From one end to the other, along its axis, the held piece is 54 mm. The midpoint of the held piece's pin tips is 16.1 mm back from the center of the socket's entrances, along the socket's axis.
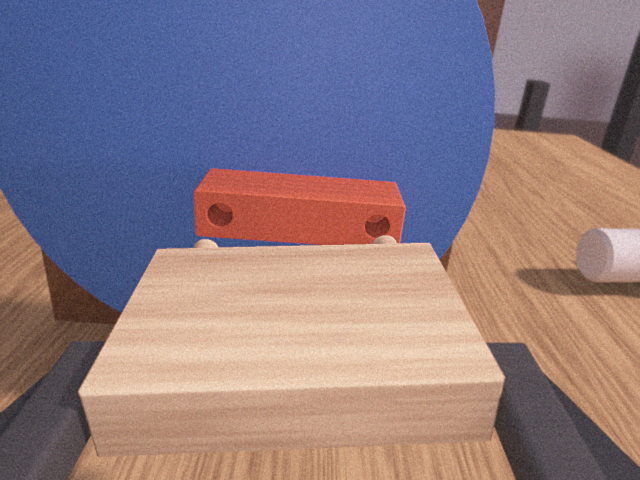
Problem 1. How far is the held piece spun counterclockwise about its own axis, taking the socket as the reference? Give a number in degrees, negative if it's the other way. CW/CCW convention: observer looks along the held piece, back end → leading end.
4

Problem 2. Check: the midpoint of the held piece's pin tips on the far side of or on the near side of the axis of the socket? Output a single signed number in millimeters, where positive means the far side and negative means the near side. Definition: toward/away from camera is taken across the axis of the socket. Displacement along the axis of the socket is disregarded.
0

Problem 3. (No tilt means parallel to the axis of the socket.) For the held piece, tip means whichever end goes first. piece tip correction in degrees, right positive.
3

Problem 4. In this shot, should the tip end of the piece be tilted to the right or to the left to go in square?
It should be tilted to the right.
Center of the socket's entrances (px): [298, 221]
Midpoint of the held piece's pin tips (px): [295, 247]
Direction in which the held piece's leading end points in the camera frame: [-0.05, -0.44, 0.90]
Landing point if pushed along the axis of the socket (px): [298, 221]
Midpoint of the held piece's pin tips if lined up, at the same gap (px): [295, 247]
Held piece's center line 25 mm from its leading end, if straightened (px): [289, 304]
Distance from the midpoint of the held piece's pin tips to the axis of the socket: 0 mm
